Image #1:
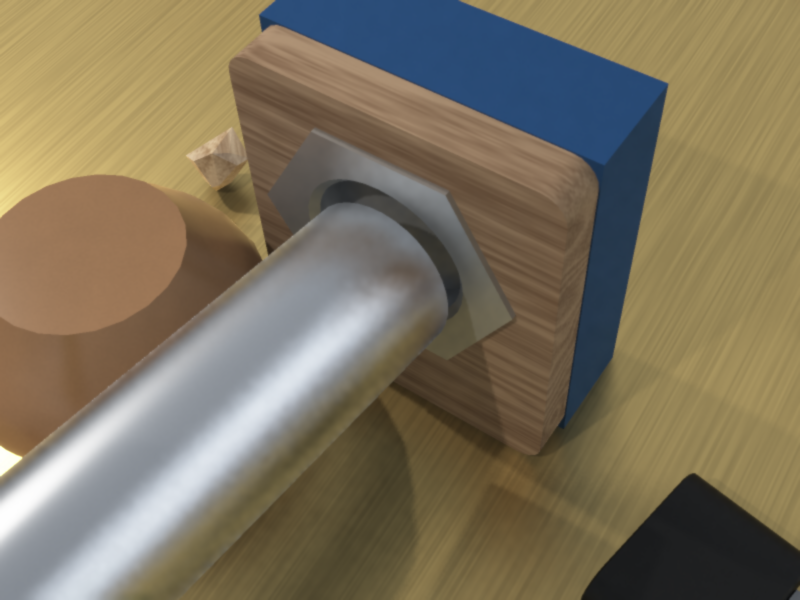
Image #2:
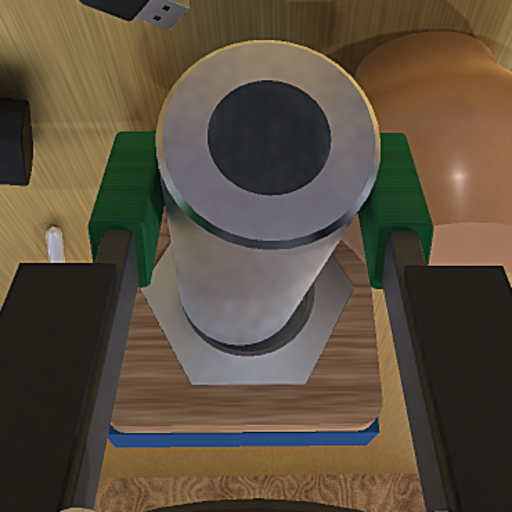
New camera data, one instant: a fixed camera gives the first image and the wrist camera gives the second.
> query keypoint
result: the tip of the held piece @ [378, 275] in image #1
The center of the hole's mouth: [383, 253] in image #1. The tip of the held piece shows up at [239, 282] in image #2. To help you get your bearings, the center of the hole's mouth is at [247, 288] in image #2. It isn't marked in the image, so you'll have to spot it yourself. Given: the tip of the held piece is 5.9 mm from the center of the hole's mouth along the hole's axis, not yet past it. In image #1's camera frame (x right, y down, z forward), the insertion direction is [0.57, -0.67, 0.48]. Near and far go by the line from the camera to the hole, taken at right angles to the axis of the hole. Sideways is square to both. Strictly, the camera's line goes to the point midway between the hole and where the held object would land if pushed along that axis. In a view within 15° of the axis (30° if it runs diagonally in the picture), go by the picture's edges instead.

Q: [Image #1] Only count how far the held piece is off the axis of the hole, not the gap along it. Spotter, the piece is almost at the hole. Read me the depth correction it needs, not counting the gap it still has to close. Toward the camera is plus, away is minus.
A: -1.3 mm

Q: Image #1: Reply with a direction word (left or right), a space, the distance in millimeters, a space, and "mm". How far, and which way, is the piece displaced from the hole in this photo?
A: right 2.4 mm

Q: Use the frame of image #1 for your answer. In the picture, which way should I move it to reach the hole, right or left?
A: left

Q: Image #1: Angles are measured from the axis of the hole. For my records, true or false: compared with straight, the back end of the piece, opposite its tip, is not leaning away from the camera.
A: True

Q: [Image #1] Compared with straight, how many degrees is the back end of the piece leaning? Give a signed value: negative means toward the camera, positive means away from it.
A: -6°

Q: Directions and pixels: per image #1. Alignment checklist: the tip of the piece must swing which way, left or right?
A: left

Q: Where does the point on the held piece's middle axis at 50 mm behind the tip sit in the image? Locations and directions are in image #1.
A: [232, 409]

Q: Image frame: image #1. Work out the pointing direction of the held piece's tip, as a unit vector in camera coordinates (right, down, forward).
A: [0.59, -0.57, 0.57]

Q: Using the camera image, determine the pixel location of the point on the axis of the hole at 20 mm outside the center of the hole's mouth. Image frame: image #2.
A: [248, 267]

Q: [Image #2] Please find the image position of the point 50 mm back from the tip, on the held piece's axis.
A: [247, 244]

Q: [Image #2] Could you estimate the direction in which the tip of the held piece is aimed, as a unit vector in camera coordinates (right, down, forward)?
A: [-0.05, 0.41, 0.91]

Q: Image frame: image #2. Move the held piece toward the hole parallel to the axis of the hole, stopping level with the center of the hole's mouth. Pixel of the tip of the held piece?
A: [239, 288]

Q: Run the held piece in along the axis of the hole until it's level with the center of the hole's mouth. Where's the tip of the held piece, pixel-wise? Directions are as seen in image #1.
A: [393, 258]

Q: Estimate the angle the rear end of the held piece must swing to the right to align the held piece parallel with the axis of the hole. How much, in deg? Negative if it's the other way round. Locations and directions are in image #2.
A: -2

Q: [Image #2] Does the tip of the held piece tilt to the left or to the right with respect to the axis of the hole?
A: Left
